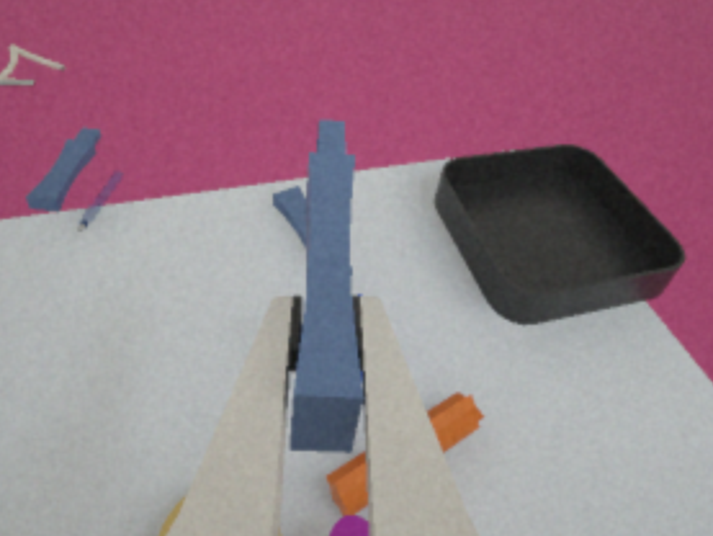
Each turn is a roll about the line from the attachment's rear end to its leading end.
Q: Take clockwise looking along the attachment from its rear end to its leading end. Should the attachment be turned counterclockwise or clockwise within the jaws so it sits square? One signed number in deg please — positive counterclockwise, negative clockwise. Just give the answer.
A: 4.5
